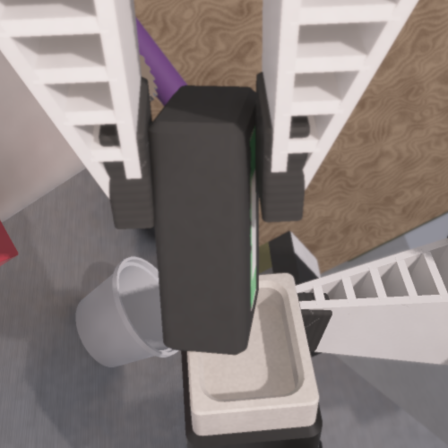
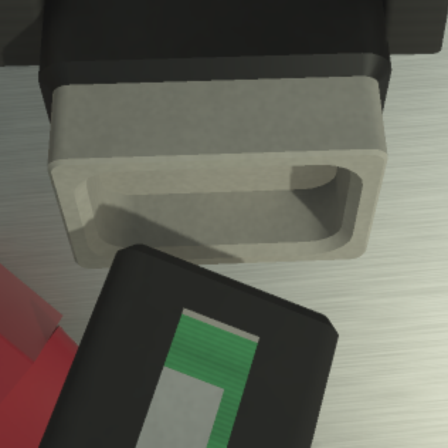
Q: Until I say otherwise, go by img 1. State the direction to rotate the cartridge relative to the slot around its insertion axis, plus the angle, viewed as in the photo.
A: counterclockwise, 14°
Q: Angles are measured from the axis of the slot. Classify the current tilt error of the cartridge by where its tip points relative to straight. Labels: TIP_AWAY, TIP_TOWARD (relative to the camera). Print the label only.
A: TIP_TOWARD
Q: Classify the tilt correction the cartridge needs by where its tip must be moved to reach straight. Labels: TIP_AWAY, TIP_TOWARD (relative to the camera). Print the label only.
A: TIP_AWAY
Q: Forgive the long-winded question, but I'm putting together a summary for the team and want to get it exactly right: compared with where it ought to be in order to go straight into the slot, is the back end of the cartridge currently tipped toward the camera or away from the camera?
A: Away
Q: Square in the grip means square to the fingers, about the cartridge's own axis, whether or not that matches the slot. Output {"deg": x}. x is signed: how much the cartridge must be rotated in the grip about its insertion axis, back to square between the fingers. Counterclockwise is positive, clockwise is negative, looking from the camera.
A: {"deg": 11}
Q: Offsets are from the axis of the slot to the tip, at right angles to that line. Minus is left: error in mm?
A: -6.3 mm
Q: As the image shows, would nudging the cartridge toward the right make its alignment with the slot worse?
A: No
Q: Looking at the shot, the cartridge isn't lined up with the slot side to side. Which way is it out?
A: Left
